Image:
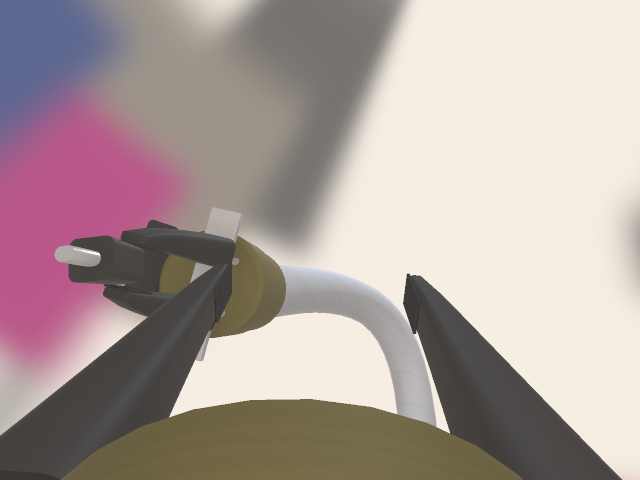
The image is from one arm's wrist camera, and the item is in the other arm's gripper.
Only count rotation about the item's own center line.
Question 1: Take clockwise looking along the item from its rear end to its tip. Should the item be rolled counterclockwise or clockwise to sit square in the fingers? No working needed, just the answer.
counterclockwise
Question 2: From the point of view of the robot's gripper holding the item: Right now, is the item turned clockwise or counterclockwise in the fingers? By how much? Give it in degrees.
clockwise, 18.5°
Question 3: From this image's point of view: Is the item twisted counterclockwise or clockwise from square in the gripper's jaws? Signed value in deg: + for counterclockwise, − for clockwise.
18.5
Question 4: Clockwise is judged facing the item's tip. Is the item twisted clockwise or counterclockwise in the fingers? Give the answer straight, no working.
counterclockwise
